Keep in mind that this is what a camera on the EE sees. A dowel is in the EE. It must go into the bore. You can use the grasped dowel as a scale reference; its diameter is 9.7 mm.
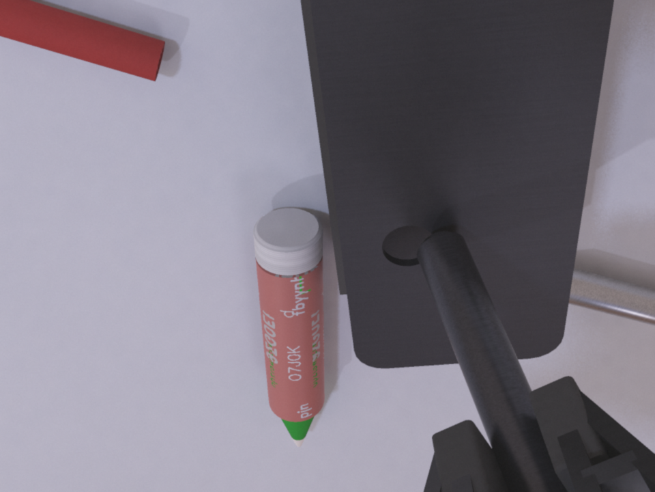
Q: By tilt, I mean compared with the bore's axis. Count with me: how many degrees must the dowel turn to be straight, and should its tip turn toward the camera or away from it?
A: 15.2 degrees, away from the camera.

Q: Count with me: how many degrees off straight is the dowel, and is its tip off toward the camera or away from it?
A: 15.2 degrees, toward the camera.

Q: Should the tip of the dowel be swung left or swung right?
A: It should be swung right.

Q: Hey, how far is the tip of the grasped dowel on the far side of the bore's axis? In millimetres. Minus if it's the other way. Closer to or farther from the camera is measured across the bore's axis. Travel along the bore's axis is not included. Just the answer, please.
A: -1.9

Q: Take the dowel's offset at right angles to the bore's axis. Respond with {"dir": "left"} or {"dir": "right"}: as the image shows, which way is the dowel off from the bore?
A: {"dir": "right"}

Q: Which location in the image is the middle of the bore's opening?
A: [408, 246]

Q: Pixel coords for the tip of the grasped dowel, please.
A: [437, 241]

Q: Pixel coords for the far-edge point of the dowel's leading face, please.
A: [438, 250]

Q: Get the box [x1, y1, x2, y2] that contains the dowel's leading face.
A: [422, 231, 453, 251]

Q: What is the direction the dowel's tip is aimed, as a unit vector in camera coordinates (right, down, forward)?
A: [-0.24, -0.78, 0.58]

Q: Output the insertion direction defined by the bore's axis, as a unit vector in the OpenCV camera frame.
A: [0.00, -0.65, 0.76]

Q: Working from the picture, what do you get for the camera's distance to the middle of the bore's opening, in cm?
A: 14.7 cm

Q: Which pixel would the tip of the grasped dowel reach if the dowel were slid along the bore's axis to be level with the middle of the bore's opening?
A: [436, 234]

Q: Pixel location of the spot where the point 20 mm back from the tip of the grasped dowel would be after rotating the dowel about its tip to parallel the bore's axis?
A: [450, 316]
